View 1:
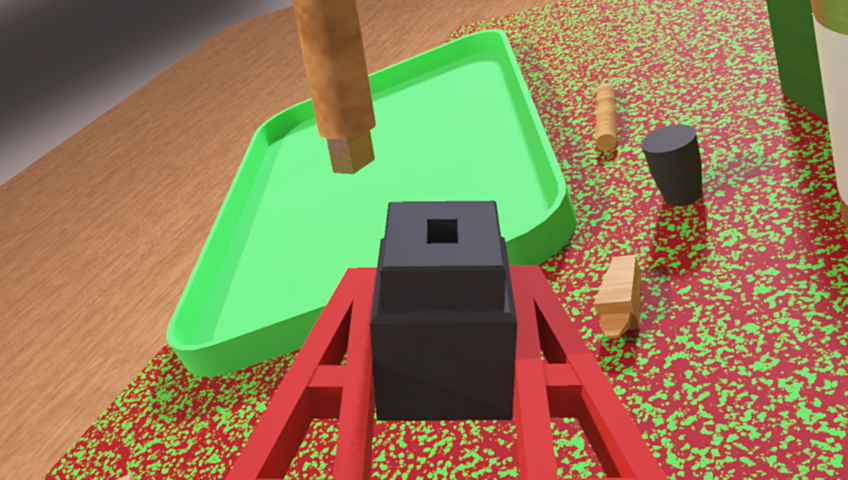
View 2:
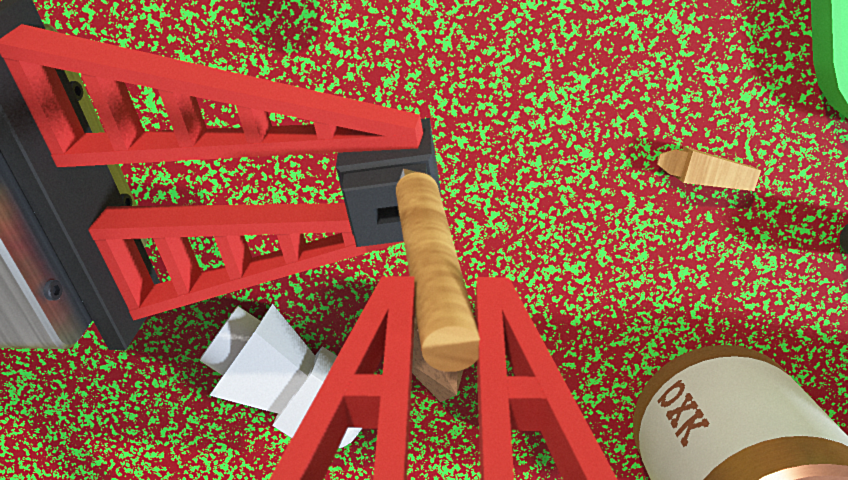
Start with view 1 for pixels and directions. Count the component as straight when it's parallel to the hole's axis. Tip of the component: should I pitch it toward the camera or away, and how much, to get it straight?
Away, 6°
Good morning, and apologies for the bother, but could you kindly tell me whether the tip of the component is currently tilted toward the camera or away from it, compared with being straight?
Toward
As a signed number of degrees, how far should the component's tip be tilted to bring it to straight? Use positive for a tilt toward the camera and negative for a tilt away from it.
-6°
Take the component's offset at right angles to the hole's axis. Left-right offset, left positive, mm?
11.1 mm
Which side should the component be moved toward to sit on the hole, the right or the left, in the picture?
right
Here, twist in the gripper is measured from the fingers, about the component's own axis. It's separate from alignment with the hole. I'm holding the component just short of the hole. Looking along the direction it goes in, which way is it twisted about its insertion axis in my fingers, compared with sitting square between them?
Clockwise
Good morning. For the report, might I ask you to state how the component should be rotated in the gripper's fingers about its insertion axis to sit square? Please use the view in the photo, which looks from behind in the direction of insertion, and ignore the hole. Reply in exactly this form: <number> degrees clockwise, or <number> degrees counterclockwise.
18 degrees counterclockwise
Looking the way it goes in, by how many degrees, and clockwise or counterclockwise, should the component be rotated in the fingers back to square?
It should be rotated 18° counterclockwise back to square.
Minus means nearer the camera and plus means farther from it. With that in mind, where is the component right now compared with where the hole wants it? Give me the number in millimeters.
+7.5 mm
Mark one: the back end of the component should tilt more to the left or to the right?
right
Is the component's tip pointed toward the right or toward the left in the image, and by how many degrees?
Toward the right, 6°
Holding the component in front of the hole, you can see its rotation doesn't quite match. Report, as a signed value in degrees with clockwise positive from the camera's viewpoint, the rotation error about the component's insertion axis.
+26 degrees
